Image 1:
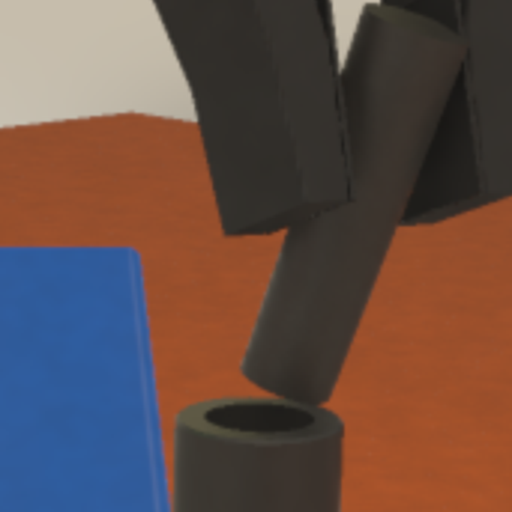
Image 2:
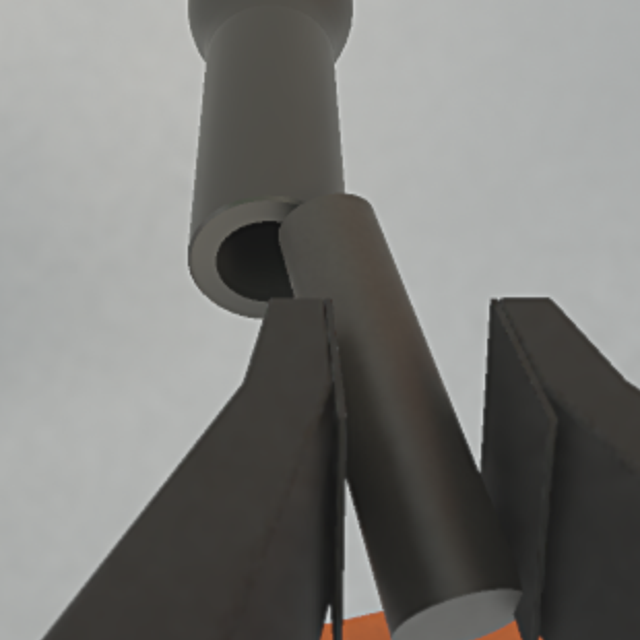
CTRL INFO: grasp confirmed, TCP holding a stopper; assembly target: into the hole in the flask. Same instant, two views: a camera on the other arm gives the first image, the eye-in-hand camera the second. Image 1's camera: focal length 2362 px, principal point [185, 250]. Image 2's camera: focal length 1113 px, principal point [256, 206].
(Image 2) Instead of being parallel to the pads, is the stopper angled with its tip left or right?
left
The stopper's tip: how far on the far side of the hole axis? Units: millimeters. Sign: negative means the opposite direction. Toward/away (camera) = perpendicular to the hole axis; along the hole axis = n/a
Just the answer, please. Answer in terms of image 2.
-6
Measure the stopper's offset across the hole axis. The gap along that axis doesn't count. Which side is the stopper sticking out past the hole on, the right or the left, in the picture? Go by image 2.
right
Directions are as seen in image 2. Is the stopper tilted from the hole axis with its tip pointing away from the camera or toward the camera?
toward
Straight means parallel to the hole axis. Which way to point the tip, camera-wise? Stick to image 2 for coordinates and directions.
Away from the camera.
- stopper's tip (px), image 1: [285, 382]
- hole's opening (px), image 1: [259, 417]
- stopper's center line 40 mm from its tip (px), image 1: [406, 52]
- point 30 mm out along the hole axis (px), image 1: [267, 146]
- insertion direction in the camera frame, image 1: [-0.02, 0.98, 0.20]
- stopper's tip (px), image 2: [326, 226]
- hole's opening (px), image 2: [268, 262]
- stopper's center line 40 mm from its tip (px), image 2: [447, 582]
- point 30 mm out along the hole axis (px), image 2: [267, 476]
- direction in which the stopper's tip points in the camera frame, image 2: [-0.22, -0.74, 0.63]
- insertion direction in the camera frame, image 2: [0.01, -0.61, 0.79]
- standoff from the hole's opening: 2 mm
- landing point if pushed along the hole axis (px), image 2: [326, 216]
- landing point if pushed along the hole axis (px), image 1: [284, 397]
